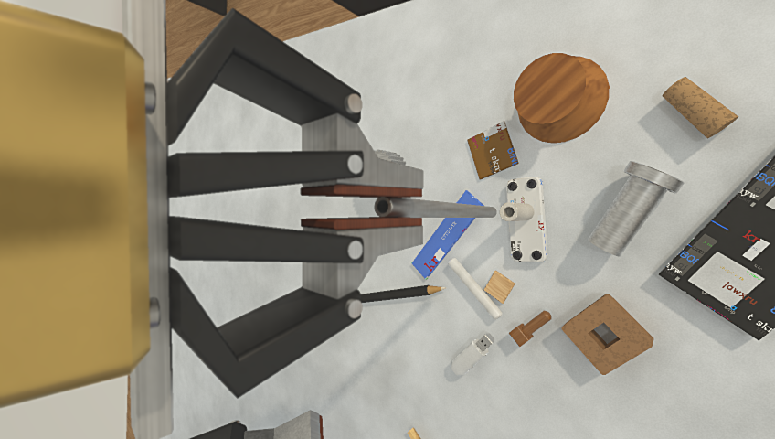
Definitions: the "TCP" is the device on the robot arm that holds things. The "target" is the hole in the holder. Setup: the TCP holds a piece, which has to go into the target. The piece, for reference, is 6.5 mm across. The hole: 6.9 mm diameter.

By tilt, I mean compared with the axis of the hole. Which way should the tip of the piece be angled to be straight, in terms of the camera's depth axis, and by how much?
Toward the camera, 8°
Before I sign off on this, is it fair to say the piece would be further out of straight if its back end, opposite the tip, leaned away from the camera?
No
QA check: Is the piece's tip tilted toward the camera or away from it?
The tip is tilted 8° away from the camera.
